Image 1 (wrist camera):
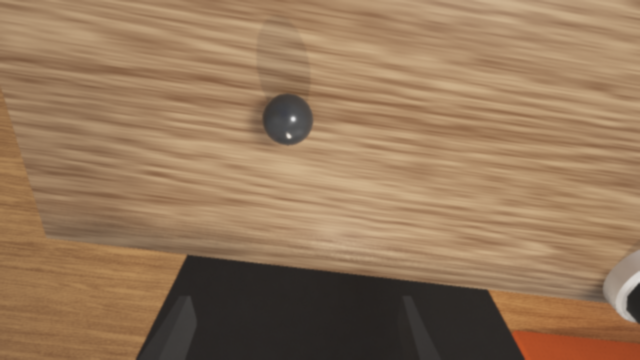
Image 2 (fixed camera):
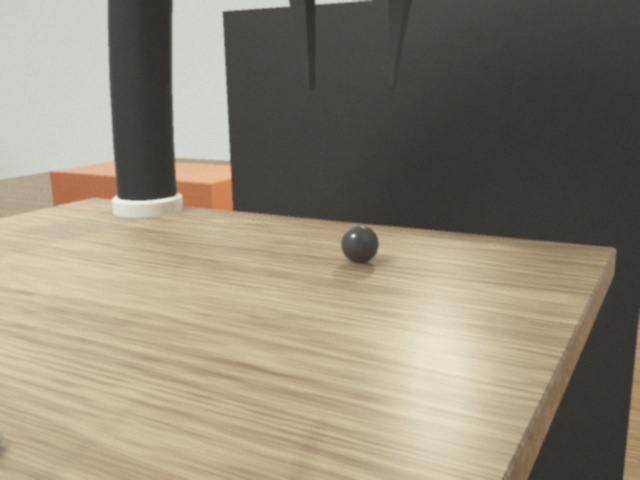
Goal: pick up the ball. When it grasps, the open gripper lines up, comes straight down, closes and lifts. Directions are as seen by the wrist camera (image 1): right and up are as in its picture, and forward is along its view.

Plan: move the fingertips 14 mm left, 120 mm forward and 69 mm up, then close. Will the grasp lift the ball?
No
